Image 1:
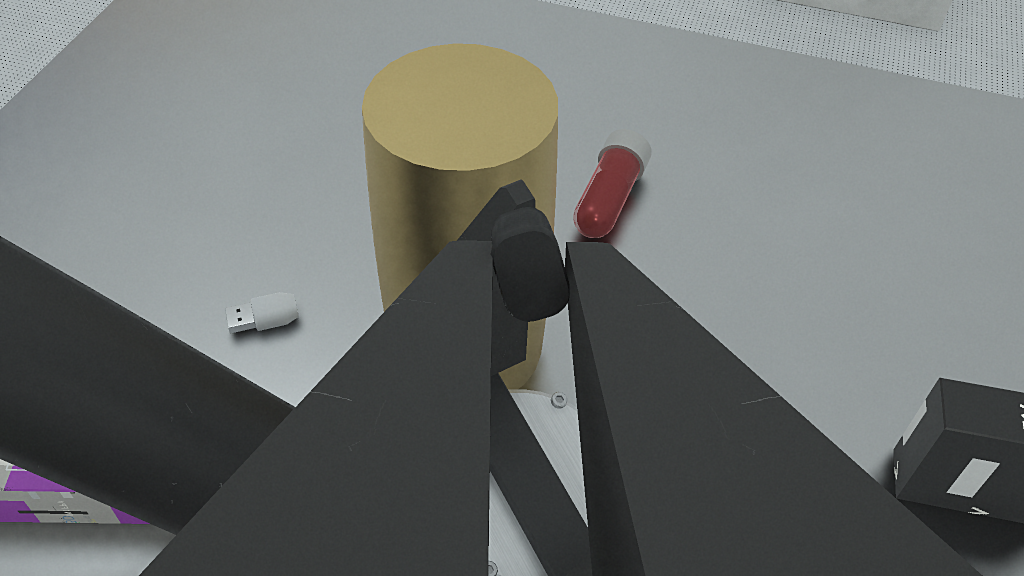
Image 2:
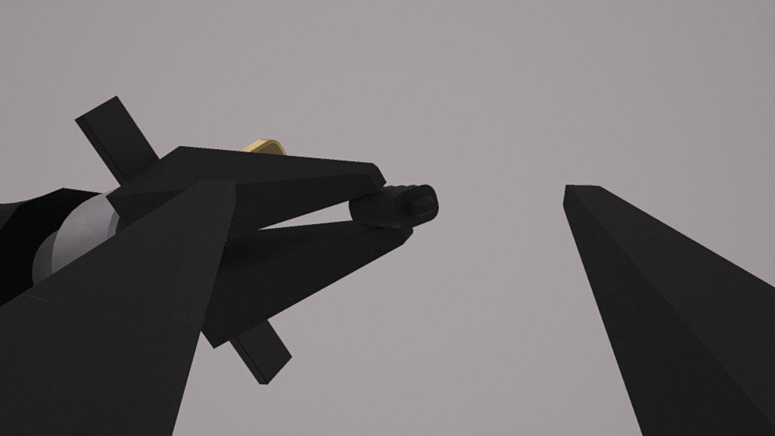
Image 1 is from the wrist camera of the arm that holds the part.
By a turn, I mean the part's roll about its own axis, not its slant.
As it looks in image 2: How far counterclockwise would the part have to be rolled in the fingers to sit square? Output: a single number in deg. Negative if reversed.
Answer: 17.0

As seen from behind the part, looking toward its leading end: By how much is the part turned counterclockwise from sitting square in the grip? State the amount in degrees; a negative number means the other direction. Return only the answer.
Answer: 17.0

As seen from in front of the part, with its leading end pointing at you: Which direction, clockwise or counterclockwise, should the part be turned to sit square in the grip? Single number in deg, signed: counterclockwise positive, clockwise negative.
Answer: 17.0

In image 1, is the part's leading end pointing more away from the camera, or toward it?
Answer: away

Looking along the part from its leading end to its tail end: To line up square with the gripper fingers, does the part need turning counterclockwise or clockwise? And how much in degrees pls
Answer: counterclockwise, 17.0 deg

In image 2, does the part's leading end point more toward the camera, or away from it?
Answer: toward
